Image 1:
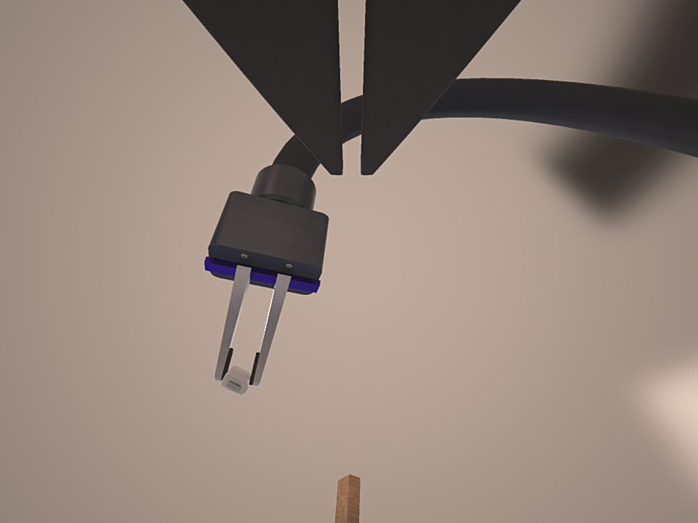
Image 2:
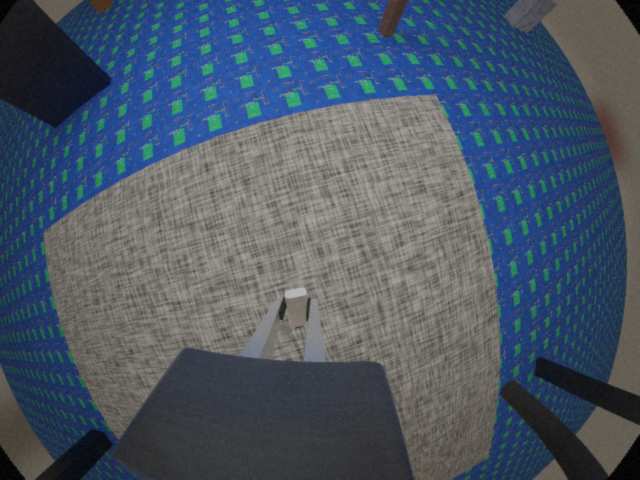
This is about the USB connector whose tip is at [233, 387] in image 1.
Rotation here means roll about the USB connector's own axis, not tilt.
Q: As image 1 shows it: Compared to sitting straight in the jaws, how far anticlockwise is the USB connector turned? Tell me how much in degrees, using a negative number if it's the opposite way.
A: -17
